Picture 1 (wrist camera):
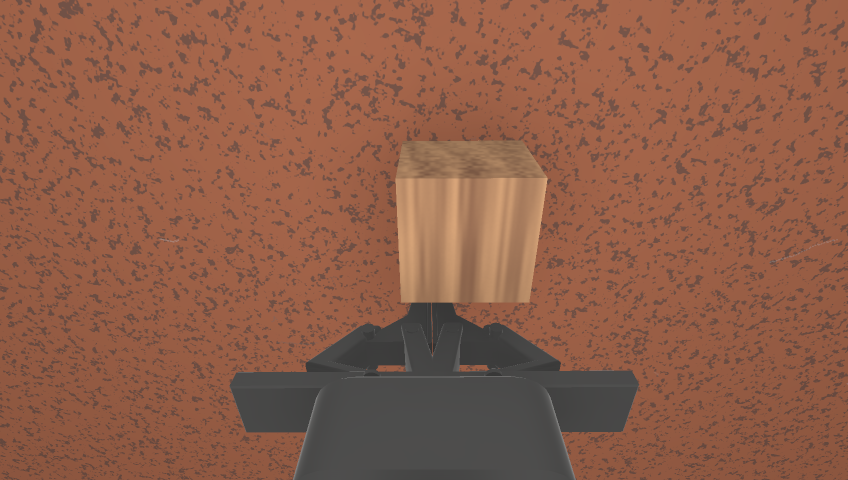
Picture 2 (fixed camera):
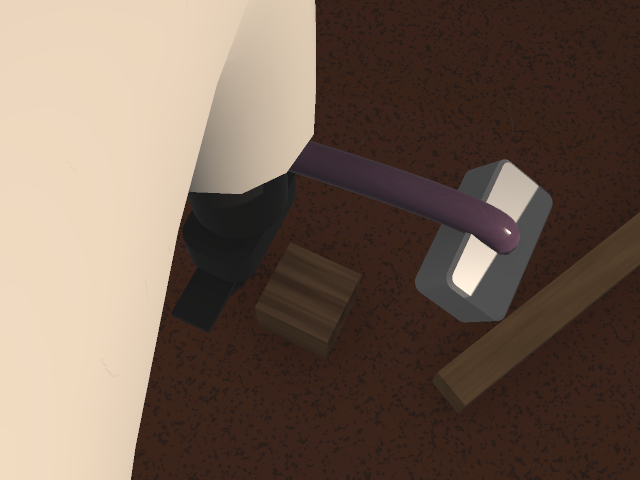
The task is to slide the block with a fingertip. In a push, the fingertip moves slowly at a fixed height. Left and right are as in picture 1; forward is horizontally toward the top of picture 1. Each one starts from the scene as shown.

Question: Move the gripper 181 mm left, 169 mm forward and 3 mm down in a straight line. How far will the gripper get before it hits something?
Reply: About 16 mm

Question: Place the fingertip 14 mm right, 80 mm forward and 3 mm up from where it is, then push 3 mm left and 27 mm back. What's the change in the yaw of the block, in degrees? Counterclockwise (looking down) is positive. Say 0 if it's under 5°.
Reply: 0

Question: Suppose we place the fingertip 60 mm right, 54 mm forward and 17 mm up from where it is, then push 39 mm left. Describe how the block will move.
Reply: It slides, and turns counterclockwise by about 20° (seen from above).
